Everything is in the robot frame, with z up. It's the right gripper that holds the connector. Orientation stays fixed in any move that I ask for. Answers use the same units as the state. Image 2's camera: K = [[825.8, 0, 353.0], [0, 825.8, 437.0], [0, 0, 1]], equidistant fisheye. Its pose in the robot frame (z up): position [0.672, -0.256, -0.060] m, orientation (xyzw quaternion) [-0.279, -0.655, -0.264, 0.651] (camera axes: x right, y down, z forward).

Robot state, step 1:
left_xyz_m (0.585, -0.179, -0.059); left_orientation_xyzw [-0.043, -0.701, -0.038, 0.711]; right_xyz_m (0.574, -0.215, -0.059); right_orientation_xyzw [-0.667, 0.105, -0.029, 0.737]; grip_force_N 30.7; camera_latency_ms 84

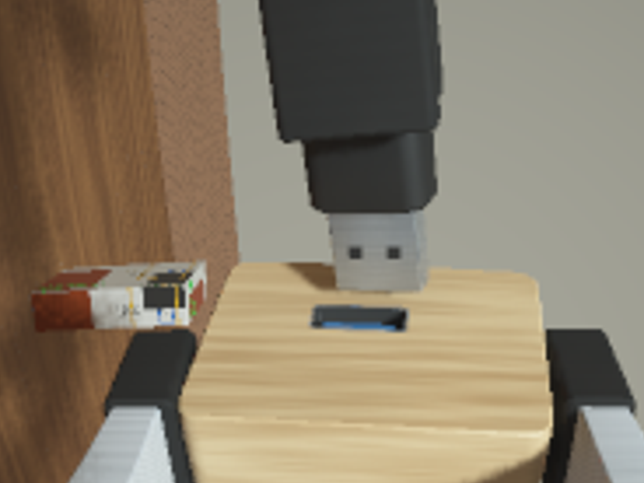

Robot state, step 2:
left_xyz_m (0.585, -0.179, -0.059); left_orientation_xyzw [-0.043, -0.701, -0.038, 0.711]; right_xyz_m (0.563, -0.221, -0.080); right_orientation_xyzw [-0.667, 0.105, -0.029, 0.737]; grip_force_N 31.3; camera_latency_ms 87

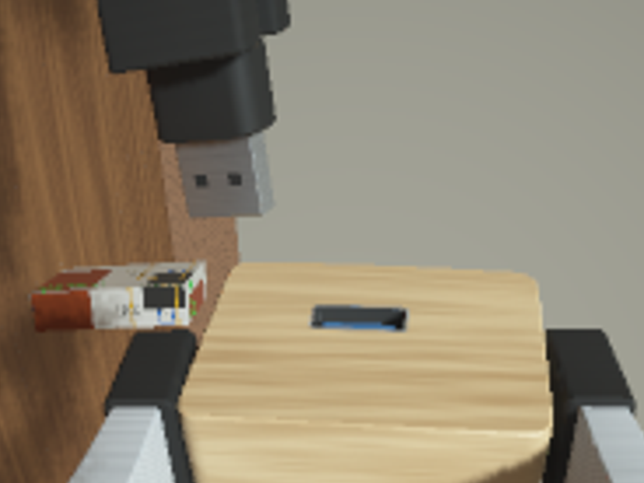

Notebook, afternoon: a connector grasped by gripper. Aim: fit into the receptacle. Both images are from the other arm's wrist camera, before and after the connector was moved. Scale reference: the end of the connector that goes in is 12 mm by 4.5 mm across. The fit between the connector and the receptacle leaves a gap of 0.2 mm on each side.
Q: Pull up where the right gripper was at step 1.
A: (0.574, -0.215, -0.059)
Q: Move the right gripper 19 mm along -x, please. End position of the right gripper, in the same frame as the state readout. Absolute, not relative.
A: (0.544, -0.221, -0.080)
